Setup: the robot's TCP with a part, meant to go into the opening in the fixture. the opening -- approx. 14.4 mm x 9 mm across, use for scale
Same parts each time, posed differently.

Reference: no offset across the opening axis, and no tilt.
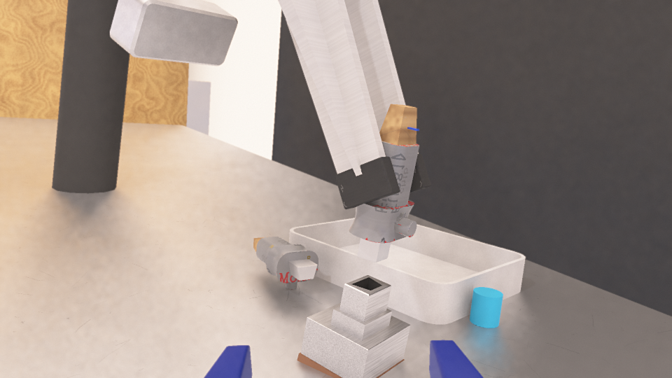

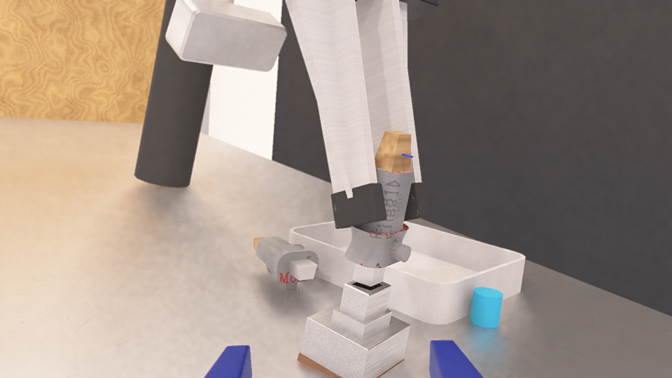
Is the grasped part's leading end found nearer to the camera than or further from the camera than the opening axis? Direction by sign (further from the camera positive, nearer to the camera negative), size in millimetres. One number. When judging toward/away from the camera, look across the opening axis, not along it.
0.0
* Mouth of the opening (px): [368, 284]
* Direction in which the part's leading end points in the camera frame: [-0.17, 0.96, 0.23]

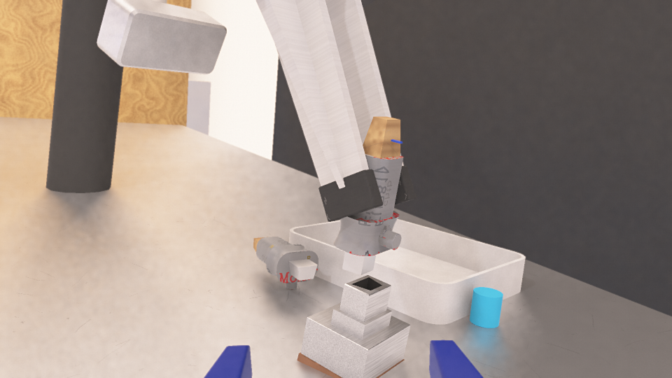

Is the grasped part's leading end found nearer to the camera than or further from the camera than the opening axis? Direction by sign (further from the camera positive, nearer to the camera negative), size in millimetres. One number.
-2.8
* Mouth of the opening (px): [368, 284]
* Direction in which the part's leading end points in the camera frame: [-0.16, 0.96, 0.24]

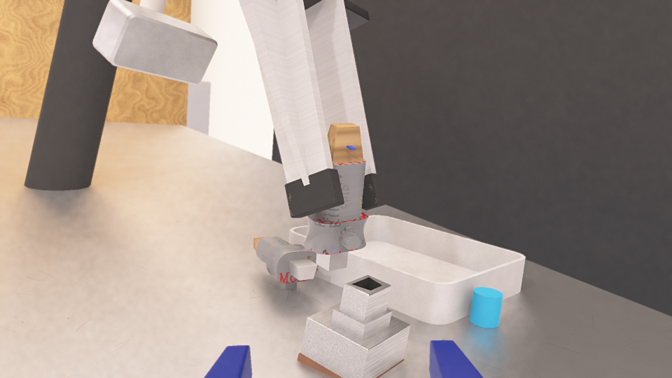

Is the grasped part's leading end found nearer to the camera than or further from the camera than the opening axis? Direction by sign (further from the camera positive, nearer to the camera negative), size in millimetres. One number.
11.7
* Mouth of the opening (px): [368, 284]
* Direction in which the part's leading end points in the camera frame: [-0.08, 0.94, 0.33]

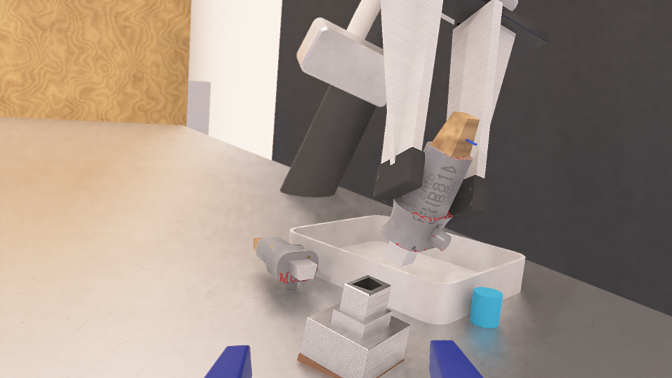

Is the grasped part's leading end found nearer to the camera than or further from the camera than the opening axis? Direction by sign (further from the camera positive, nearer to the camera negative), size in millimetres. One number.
-5.4
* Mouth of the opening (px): [368, 284]
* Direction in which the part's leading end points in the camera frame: [-0.35, 0.87, 0.34]

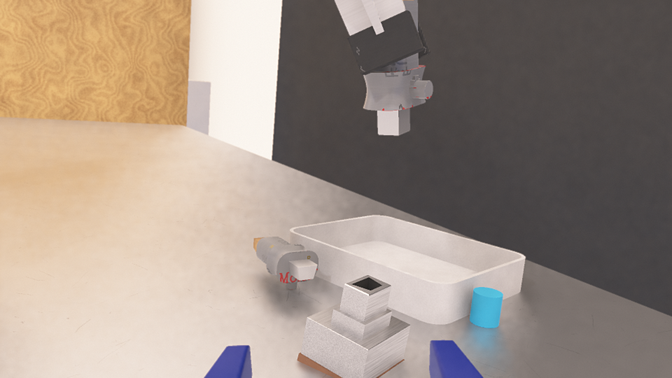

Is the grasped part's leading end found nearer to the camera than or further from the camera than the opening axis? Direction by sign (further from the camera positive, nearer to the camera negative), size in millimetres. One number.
0.8
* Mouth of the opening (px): [368, 284]
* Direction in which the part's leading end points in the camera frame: [0.05, 0.95, 0.30]
